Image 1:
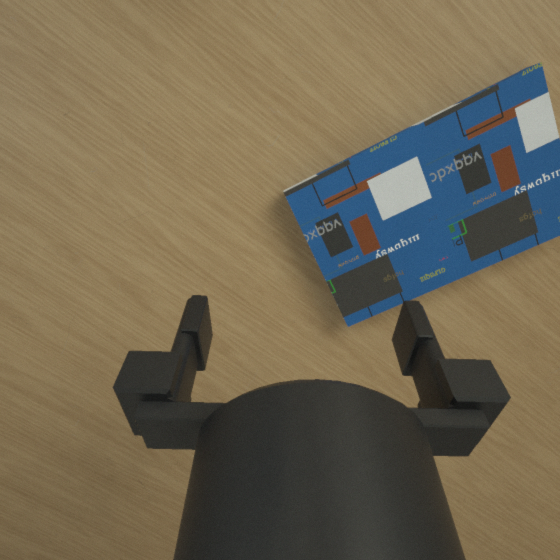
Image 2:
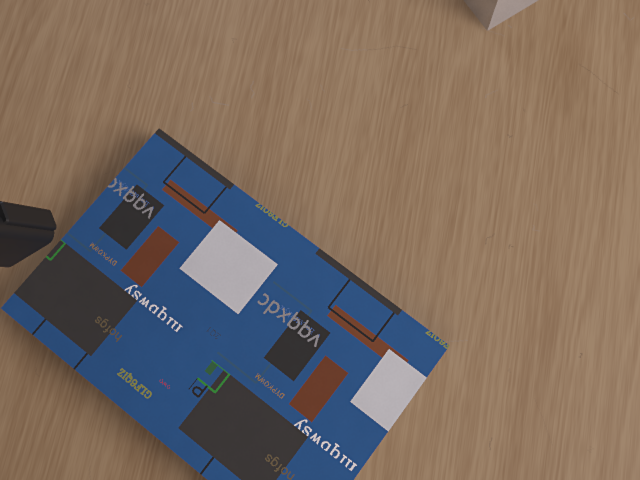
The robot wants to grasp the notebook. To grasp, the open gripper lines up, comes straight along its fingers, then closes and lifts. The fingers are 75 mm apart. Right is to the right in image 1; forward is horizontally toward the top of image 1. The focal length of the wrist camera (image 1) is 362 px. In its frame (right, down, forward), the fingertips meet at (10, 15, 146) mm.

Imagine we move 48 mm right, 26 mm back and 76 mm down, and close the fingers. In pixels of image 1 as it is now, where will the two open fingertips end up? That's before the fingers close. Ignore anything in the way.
(313, 303) and (433, 306)

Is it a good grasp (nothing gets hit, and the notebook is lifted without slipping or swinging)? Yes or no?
No
